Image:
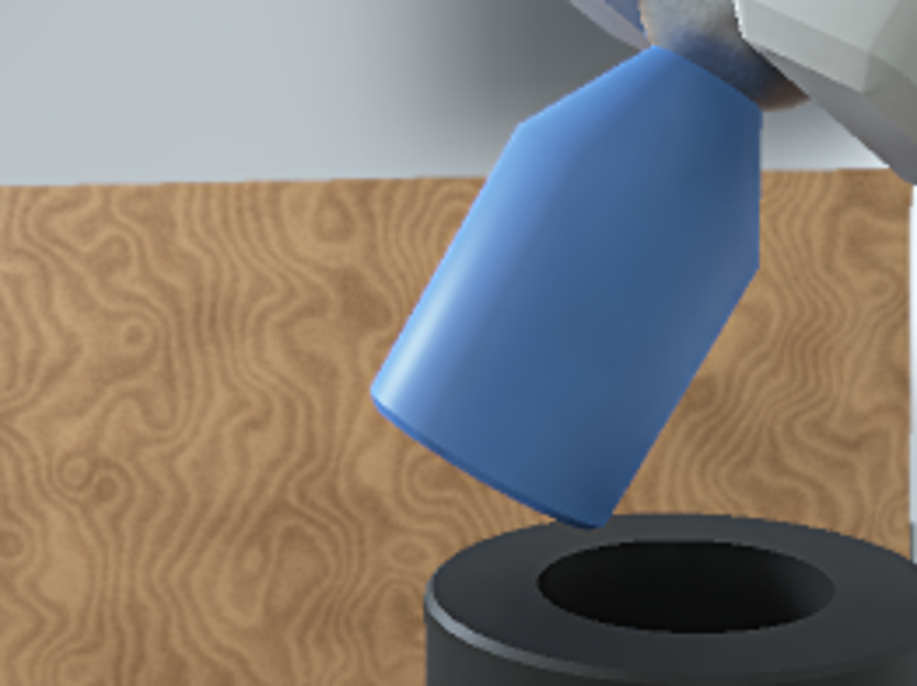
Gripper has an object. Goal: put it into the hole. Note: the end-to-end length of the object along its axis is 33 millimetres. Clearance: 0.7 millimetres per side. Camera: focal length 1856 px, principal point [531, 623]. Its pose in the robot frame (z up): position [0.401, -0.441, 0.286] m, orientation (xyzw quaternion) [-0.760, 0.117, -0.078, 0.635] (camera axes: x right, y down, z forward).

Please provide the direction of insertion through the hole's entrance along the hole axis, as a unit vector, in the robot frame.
[0.01, 0.16, -0.99]
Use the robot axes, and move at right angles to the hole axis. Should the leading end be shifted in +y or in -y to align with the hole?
-y
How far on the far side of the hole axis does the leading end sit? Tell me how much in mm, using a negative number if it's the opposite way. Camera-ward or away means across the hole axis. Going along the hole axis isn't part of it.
1
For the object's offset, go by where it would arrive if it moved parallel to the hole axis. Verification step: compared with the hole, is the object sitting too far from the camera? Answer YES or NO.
YES
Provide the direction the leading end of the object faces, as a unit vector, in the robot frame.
[-0.50, 0.17, -0.85]
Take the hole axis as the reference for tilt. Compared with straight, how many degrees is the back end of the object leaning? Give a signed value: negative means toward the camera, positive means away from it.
+8°
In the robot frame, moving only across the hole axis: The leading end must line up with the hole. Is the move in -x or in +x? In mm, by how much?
+x, 9 mm
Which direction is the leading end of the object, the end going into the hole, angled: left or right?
left
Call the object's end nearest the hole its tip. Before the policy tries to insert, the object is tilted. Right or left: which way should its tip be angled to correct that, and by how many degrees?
Right, 30 degrees
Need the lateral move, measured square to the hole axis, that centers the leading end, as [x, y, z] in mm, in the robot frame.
[9.3, -4.3, -0.6]
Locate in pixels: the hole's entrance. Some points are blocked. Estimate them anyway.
[685, 583]
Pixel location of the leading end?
[484, 464]
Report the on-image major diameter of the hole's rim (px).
297 px
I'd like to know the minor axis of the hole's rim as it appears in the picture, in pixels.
93 px
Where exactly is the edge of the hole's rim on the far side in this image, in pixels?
[678, 539]
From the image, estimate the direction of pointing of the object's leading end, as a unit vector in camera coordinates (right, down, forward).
[-0.50, 0.84, 0.18]
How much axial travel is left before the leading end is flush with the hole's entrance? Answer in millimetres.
6 mm
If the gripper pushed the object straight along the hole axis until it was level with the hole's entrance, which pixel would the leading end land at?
[485, 573]
